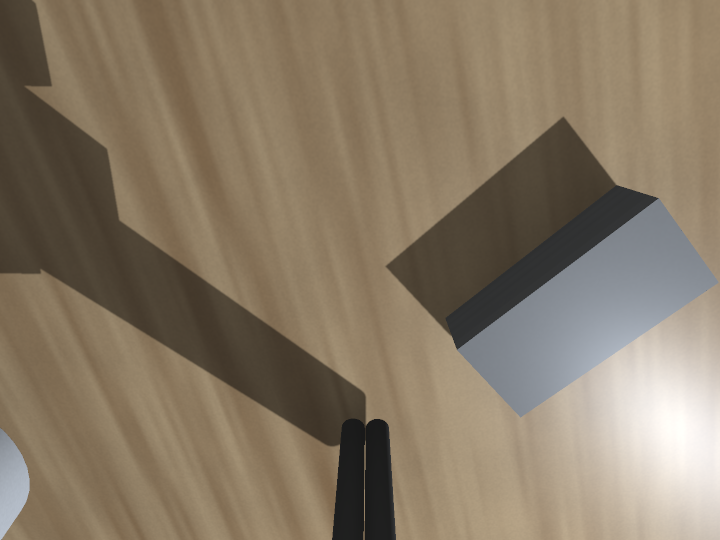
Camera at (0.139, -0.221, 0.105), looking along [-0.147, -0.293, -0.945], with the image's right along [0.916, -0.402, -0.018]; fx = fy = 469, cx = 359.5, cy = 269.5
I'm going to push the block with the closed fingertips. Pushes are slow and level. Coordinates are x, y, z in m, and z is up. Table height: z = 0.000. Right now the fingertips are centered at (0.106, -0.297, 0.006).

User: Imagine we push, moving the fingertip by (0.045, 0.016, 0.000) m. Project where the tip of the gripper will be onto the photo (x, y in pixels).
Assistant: (512, 335)

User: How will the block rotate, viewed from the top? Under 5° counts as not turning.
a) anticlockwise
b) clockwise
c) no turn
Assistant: c

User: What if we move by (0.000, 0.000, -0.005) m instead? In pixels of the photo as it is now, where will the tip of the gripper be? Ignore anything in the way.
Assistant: (365, 434)

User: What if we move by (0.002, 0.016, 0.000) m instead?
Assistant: (348, 395)
